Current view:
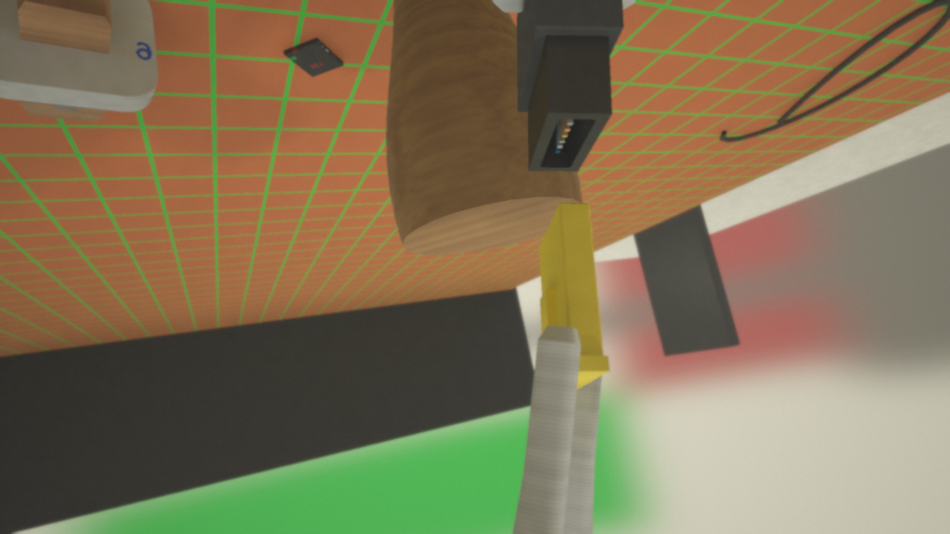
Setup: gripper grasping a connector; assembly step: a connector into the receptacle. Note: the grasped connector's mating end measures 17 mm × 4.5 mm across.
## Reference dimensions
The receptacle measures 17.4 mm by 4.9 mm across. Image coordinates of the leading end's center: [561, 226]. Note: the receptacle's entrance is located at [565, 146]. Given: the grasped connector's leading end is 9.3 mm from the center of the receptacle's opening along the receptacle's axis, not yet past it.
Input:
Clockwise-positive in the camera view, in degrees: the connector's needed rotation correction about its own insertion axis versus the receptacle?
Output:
-2°
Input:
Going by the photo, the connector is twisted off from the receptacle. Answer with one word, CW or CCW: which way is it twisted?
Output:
CW
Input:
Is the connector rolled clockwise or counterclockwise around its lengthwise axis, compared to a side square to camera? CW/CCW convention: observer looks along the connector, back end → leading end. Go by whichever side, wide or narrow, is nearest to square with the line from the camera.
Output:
Clockwise
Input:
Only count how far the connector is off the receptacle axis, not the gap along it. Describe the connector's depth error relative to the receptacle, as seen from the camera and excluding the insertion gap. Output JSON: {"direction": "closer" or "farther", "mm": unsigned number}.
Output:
{"direction": "farther", "mm": 9.9}
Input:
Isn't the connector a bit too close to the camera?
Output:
No
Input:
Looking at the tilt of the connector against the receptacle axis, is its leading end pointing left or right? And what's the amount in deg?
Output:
Left, 3°
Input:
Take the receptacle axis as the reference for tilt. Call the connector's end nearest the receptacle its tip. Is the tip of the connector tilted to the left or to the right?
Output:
The tip is tilted to the left.
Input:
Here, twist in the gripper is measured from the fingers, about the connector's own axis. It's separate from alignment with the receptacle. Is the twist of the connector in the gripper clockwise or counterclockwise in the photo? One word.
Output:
clockwise
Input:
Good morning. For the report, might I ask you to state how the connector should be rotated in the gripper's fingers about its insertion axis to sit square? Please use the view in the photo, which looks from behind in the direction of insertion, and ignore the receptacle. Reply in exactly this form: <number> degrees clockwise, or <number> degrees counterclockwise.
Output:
24 degrees counterclockwise
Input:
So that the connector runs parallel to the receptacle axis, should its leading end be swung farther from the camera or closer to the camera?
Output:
Closer
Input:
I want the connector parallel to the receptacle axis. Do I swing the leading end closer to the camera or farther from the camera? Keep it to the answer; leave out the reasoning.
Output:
Closer
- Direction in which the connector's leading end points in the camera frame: [-0.01, -0.94, 0.34]
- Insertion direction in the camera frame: [0.00, -0.98, 0.18]
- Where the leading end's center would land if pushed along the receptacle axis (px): [560, 170]
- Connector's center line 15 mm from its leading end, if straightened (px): [564, 321]
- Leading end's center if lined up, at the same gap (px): [566, 208]
